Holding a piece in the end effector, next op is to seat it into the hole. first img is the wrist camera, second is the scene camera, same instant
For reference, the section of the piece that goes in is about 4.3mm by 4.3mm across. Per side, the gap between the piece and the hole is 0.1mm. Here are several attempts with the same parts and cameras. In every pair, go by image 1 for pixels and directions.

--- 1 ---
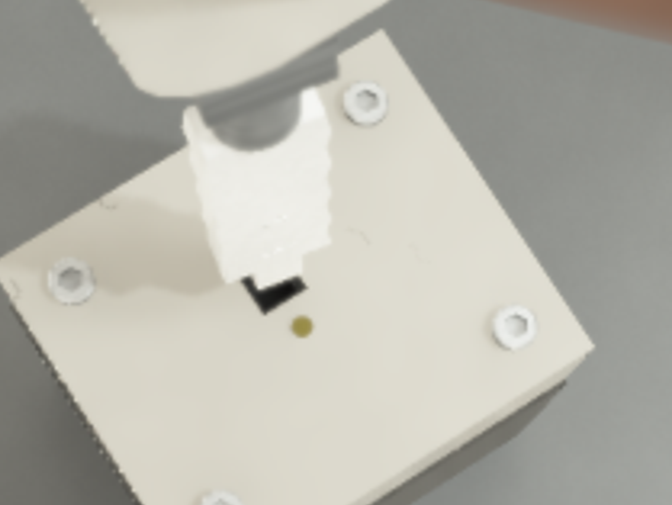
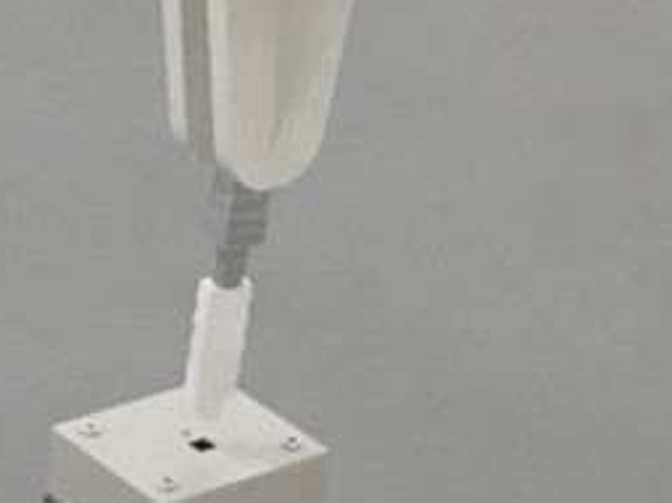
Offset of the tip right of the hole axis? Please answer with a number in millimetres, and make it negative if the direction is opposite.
0

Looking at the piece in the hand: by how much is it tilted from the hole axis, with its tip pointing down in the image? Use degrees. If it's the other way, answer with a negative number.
3.5

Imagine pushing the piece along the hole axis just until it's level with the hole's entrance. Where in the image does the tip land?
(270, 280)

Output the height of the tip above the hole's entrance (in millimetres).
7 mm

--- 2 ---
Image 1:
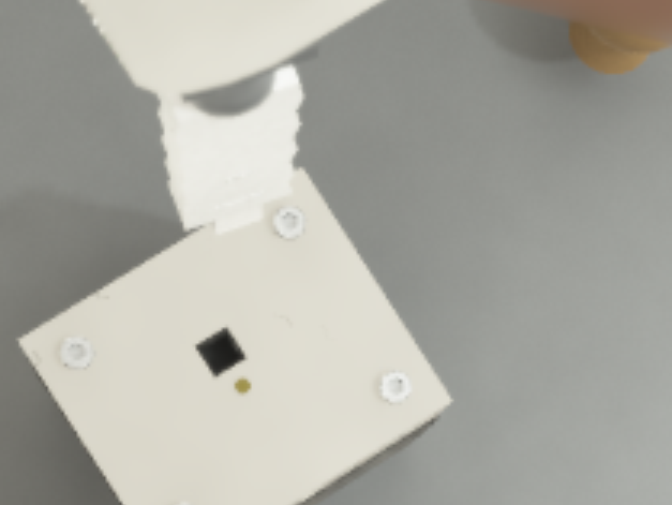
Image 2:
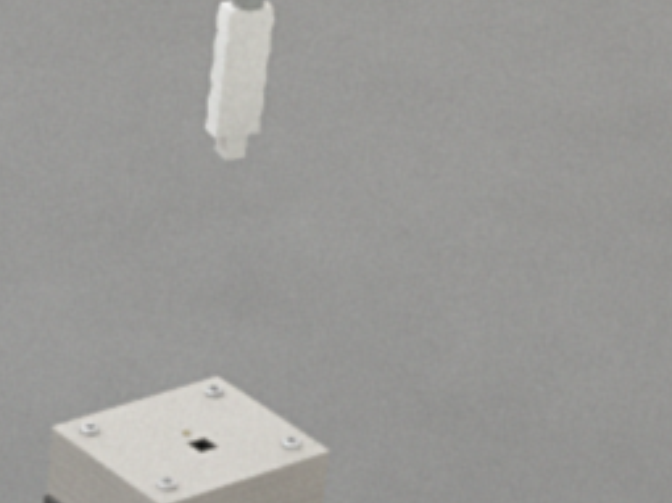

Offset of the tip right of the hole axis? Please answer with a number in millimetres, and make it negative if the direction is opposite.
0

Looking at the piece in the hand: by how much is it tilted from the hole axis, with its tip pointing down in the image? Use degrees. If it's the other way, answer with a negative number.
1.8

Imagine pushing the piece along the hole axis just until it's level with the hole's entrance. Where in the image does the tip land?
(223, 335)

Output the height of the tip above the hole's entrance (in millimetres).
66 mm

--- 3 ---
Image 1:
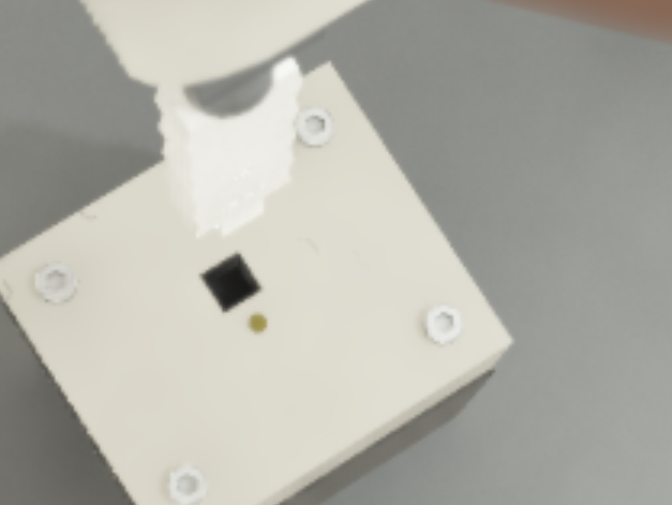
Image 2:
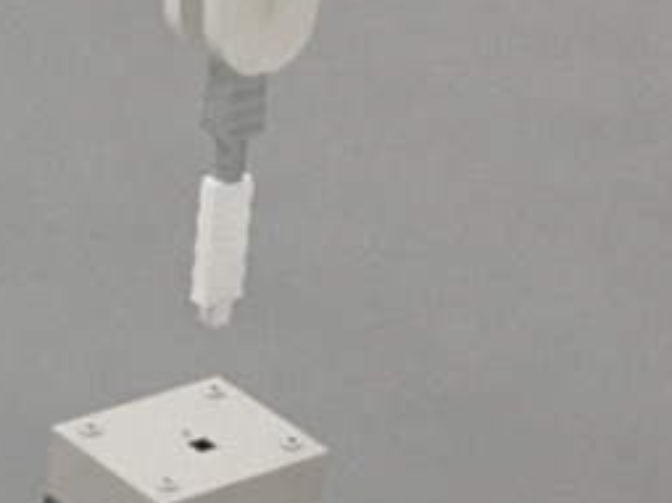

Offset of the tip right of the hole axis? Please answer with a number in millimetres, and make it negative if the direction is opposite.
0

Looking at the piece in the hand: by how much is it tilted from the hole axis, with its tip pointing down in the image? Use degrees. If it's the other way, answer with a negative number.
0.0

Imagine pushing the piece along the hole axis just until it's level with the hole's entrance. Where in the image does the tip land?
(231, 282)

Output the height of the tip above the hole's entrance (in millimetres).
28 mm
